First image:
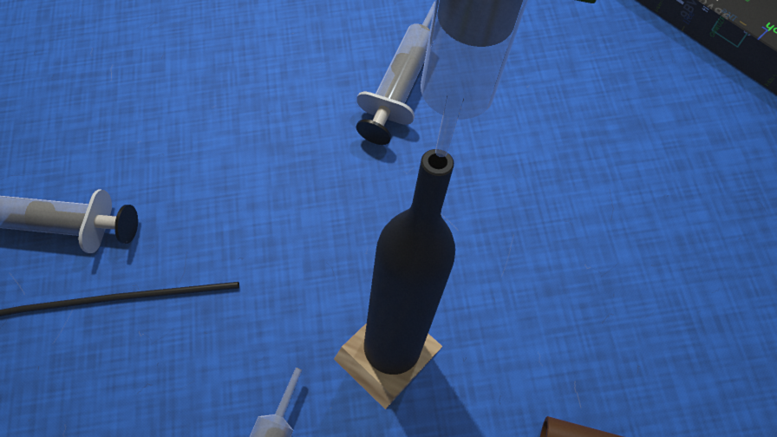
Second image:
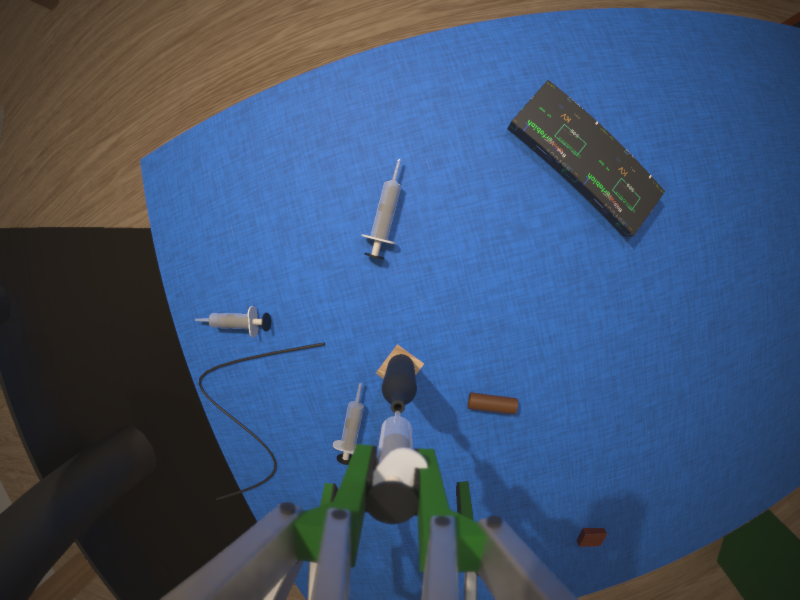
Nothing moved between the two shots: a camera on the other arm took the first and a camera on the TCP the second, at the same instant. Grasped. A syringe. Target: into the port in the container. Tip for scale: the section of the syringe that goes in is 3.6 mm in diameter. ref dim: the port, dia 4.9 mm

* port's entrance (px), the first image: (437, 161)
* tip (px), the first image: (441, 152)
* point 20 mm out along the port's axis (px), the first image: (451, 105)
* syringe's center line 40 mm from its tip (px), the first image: (473, 26)
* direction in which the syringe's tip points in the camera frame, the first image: [-0.07, 0.46, 0.89]
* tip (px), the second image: (397, 413)
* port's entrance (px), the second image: (397, 407)
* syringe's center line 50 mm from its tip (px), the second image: (395, 454)
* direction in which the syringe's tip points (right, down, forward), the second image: [0.02, -0.07, 1.00]
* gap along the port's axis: 0.0060 m
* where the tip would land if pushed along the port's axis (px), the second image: (398, 410)
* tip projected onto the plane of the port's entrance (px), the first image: (437, 167)
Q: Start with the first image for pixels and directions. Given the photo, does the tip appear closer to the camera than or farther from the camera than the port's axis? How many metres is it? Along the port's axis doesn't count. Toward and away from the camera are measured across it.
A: closer, 0.0018 m
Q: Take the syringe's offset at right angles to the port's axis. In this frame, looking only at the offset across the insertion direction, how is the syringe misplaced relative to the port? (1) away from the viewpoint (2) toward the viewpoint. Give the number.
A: 2
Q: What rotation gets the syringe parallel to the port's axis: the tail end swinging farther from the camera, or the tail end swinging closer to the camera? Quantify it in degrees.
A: farther, 4.1°
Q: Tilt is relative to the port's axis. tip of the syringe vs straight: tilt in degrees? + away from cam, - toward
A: +4.1°
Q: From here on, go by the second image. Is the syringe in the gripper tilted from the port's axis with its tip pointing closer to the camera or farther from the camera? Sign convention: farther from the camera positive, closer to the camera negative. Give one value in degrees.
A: -4.1
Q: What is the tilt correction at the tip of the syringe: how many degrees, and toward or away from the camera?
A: 4.1° away from the camera
